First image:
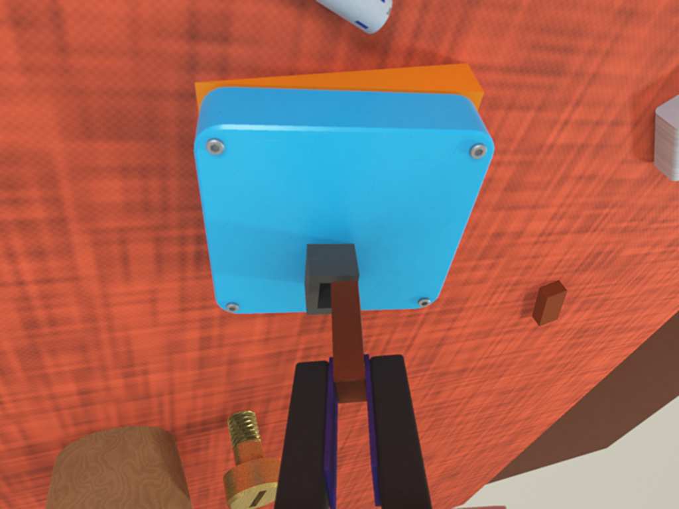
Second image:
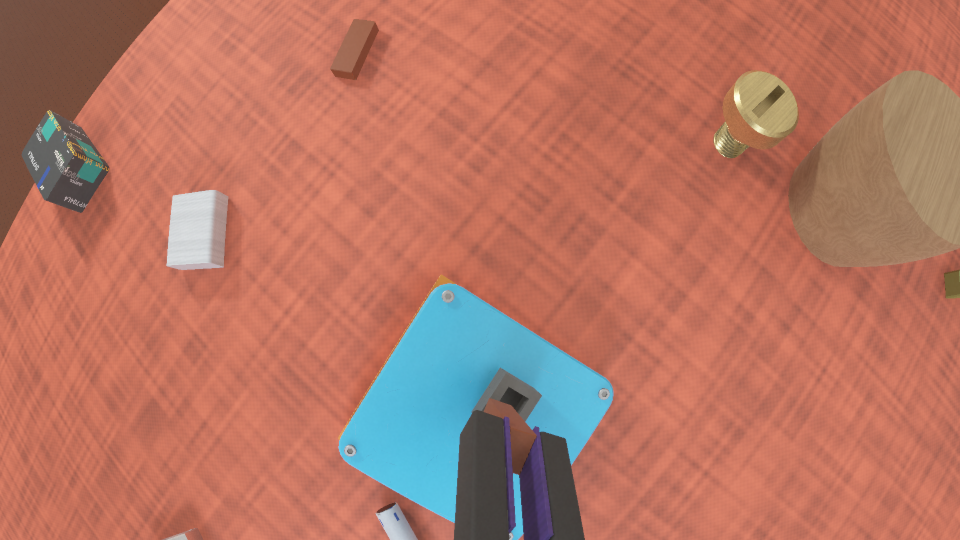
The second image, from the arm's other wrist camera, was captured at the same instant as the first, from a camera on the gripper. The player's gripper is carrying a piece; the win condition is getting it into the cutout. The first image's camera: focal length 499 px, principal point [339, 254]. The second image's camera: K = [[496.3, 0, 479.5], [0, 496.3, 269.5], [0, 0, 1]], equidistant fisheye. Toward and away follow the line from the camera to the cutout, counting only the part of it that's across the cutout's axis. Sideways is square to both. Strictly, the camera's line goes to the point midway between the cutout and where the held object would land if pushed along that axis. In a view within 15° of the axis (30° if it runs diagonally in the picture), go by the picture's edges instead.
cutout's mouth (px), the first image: [332, 295]
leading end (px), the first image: [346, 293]
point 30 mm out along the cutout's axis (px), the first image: [342, 384]
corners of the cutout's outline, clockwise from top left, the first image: [319, 283], [347, 282], [343, 307], [317, 308]
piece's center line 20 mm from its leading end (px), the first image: [349, 351]
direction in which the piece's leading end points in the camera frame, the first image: [-0.03, -0.73, 0.68]
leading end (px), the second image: [493, 418]
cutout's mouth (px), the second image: [508, 408]
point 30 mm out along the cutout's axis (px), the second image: [526, 433]
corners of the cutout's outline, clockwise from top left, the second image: [508, 386], [529, 398], [508, 430], [488, 418]
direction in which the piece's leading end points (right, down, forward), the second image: [-0.16, 0.00, 0.99]
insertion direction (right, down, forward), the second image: [-0.11, 0.04, 0.99]
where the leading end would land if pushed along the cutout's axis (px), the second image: [491, 415]
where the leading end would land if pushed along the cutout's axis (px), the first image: [344, 285]

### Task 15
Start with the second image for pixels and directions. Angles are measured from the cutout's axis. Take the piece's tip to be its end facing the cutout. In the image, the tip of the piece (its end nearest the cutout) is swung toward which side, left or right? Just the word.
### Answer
left

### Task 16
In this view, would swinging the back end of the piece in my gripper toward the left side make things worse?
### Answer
No

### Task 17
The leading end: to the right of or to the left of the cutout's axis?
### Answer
left

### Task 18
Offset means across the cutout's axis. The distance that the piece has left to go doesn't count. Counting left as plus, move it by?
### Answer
-6.1 mm

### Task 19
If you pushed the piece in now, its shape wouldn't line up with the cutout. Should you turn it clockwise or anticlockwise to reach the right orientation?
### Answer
Turn it clockwise.

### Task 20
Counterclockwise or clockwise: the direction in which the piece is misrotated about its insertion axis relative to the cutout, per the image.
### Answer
counterclockwise

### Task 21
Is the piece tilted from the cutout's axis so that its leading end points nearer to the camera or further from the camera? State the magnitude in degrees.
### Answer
3.5° nearer

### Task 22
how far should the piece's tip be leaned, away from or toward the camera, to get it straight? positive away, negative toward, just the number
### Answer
+3.5°
